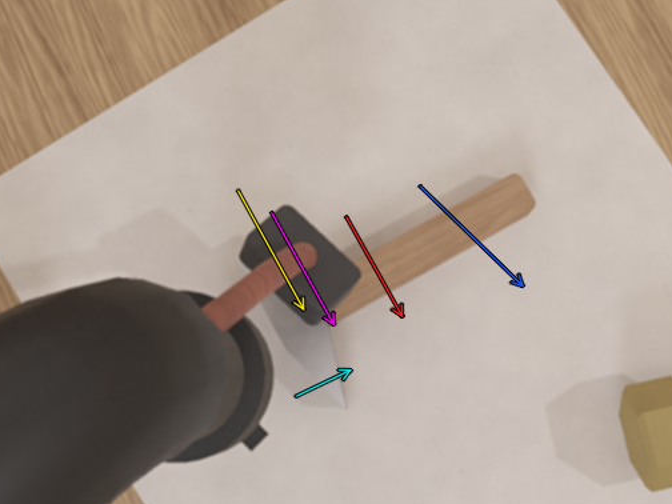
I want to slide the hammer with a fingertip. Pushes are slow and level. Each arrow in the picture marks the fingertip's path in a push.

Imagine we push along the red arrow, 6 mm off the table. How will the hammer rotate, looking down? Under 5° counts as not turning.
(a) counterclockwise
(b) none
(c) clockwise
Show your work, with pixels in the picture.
The push goes from (346, 216) to (402, 316).
In the picture, it goes mostly down.
The center of mass is at (304, 307).
The push's line passes right of the center of mass.
Pushing down, right of the center of mass, turns it clockwise.
Answer: c
